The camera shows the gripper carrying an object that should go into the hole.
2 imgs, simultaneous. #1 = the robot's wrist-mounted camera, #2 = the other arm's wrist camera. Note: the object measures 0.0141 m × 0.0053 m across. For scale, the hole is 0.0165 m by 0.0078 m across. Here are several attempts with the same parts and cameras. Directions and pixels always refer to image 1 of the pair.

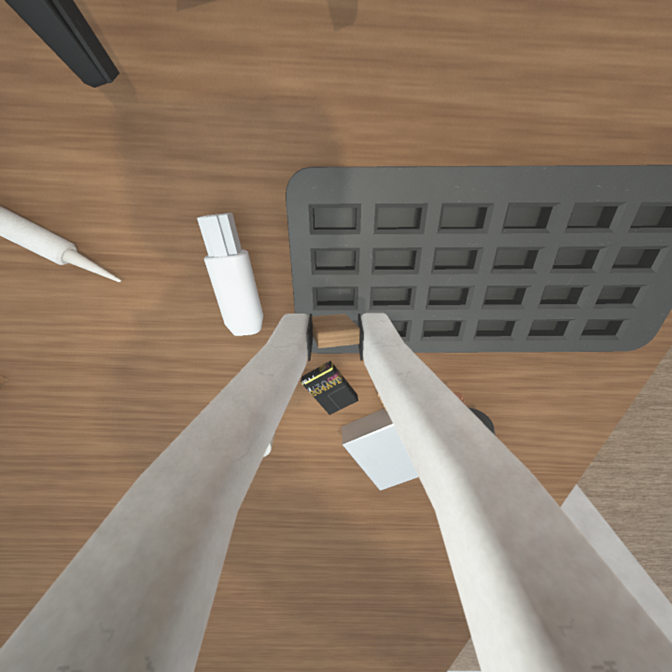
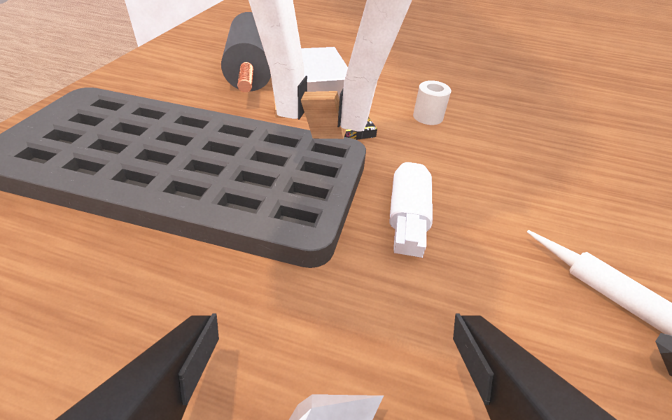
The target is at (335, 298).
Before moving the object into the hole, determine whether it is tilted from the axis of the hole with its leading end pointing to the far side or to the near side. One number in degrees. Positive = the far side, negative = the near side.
10
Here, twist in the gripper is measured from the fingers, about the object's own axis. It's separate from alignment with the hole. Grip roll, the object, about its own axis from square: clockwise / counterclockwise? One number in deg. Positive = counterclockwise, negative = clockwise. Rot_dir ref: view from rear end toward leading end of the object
1

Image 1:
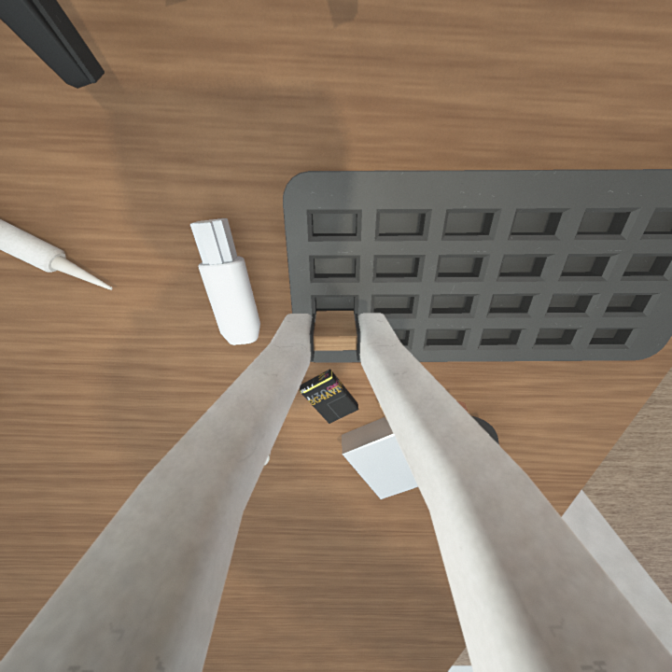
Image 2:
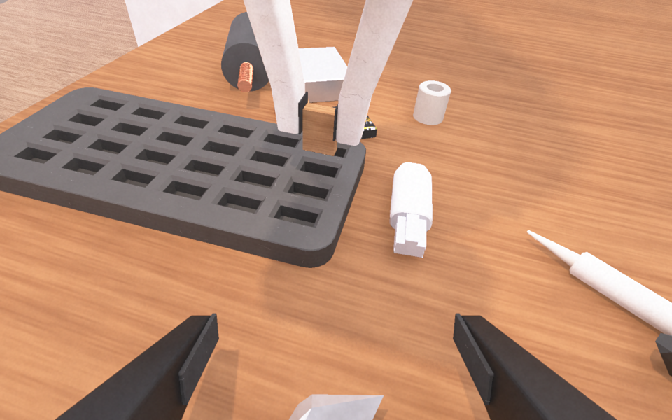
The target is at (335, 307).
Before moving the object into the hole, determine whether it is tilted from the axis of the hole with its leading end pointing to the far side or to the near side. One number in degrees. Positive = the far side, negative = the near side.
0
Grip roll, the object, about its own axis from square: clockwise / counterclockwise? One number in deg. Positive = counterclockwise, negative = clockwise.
0

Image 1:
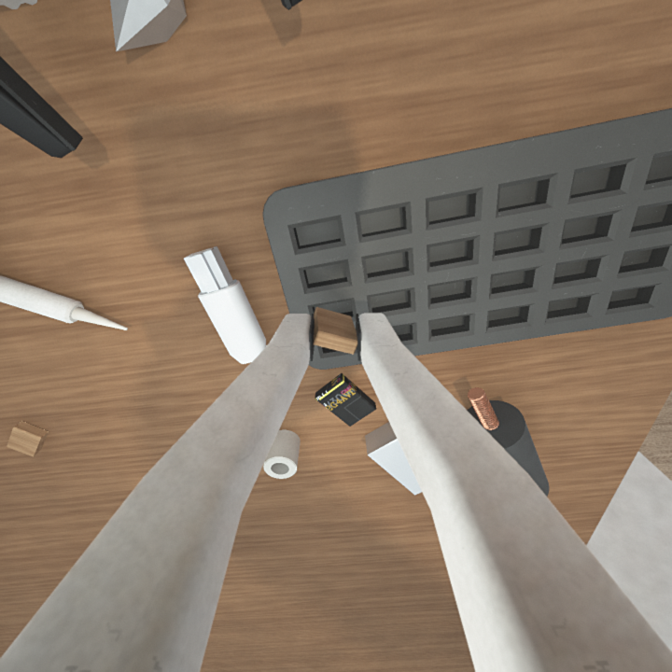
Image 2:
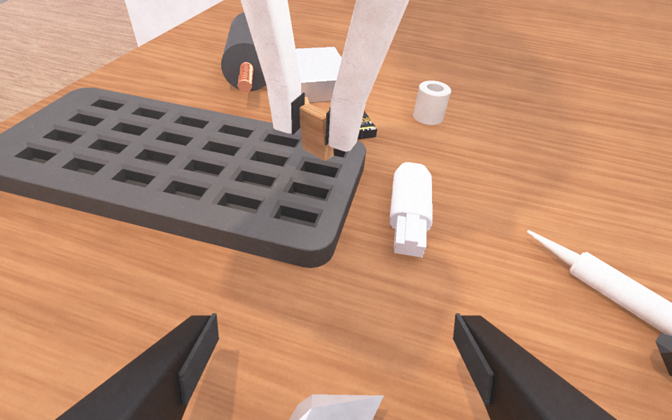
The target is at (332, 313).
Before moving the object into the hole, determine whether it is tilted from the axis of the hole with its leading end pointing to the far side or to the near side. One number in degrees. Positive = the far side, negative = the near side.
1
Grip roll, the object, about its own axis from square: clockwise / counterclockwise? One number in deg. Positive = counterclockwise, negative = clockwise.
-19

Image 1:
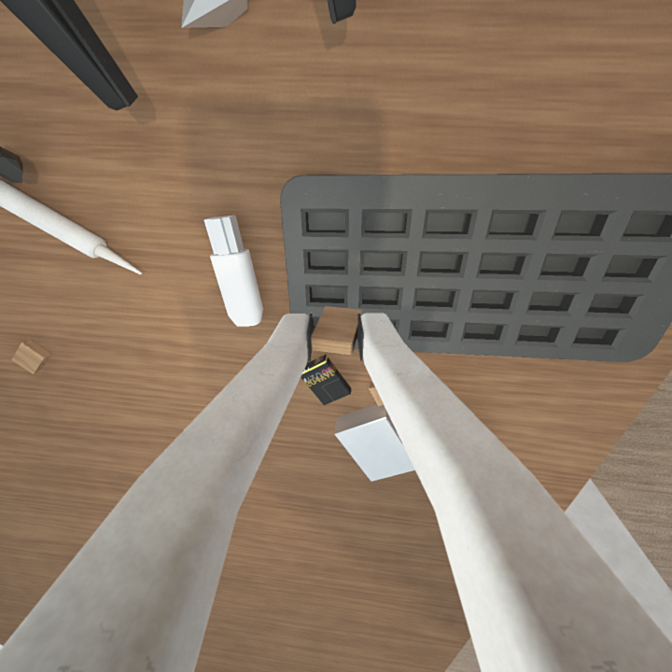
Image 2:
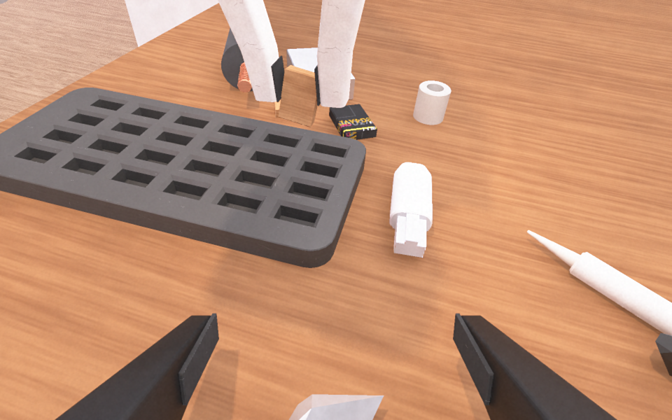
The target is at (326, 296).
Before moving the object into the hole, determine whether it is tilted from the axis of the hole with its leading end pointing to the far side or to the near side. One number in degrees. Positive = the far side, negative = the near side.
-10
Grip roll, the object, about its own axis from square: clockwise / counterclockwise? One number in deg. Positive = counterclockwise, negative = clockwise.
2

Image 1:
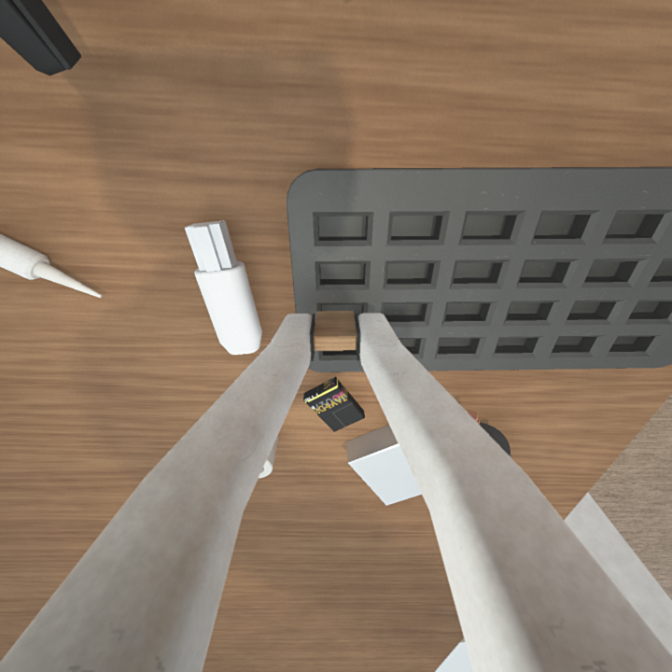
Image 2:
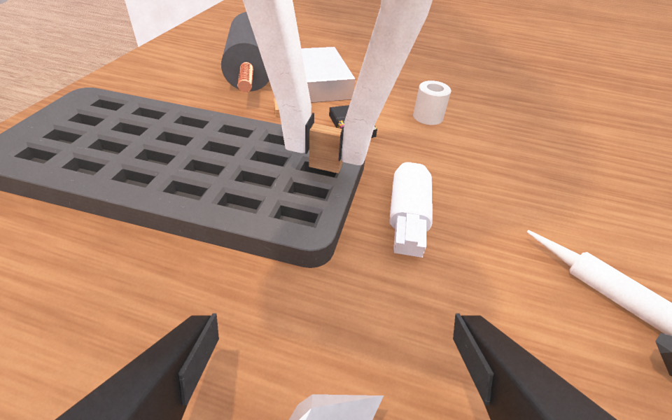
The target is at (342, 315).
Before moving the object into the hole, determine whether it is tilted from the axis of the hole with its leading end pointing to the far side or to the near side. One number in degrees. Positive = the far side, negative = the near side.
2
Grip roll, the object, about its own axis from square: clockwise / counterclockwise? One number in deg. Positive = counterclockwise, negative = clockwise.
0
